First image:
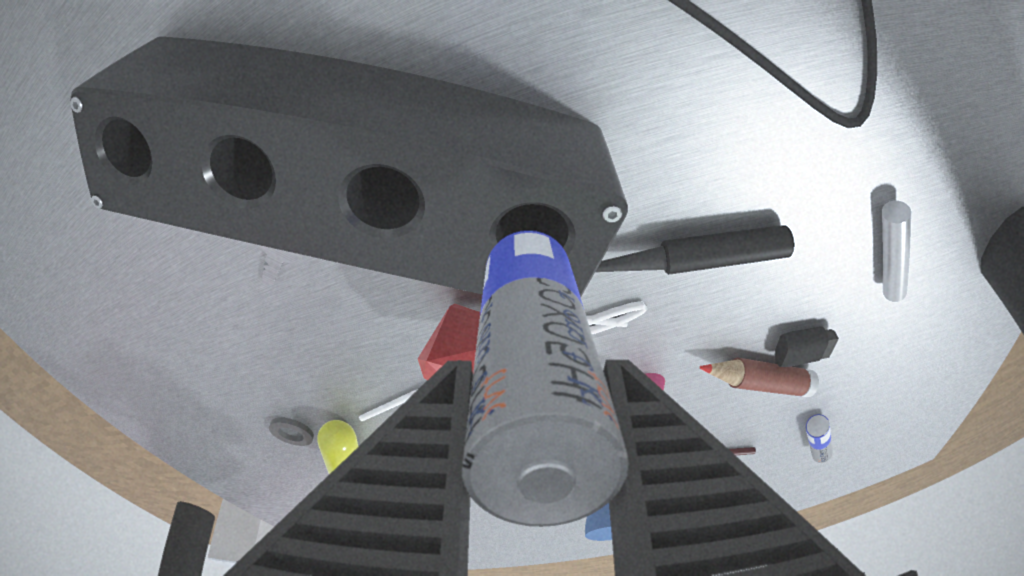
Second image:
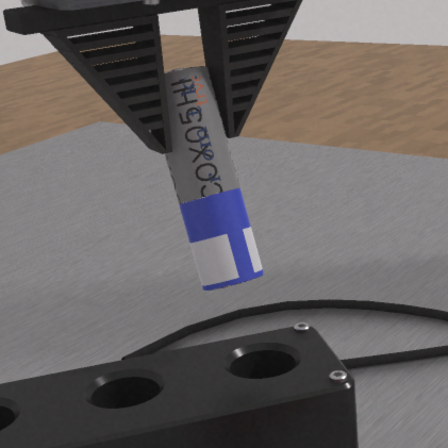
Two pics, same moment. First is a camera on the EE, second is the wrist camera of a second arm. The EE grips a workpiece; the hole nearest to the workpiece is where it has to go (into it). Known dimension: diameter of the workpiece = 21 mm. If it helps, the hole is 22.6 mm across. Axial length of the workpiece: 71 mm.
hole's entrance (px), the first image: [532, 238]
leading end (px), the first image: [527, 270]
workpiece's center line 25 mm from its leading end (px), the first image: [532, 315]
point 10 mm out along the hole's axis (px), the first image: [533, 259]
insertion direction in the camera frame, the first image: [0.00, -0.70, 0.72]
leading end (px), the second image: [233, 283]
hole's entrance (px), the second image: [262, 360]
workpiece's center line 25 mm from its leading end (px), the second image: [213, 210]
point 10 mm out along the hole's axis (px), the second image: [259, 333]
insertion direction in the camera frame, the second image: [0.07, 0.90, 0.44]
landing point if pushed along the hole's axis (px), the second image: [241, 351]
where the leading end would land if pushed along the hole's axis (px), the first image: [525, 211]
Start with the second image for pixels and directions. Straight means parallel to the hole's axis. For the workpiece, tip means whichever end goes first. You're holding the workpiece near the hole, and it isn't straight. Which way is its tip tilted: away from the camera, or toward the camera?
toward
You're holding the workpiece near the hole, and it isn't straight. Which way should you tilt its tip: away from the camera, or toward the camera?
away
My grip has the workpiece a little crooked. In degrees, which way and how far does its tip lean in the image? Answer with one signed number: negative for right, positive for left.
-9°
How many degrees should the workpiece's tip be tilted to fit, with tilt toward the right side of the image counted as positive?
-9°
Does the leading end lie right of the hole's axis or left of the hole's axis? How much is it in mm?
6.7 mm left
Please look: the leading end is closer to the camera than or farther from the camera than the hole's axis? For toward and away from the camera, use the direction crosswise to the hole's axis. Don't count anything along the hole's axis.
farther
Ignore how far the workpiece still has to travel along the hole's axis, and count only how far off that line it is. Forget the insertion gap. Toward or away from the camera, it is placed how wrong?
Too far away from the camera
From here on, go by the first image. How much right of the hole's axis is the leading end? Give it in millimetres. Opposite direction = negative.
-1.6
